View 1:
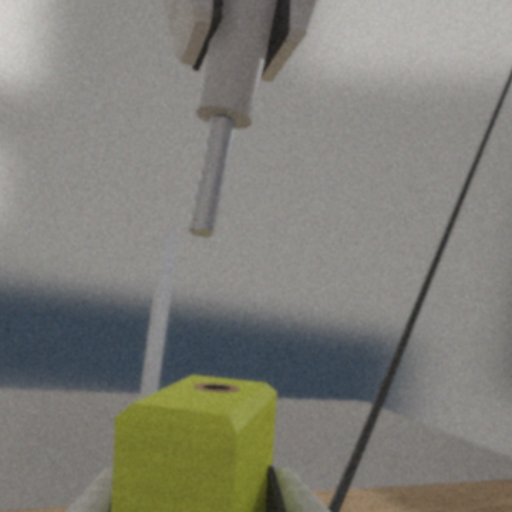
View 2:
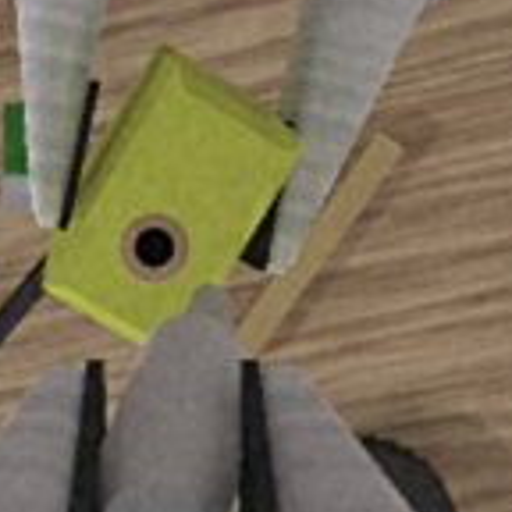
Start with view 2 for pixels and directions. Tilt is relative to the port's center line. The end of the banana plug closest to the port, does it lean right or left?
It leans right.

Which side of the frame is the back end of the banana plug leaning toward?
Left

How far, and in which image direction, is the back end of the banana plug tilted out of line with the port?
9° to the left

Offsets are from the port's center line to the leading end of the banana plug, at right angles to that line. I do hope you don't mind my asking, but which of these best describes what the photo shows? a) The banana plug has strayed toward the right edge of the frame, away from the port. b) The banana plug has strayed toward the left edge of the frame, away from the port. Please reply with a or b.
a

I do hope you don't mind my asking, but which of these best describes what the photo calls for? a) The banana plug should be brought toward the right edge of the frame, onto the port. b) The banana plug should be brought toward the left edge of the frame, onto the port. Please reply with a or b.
b

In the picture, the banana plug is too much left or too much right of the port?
Too much right
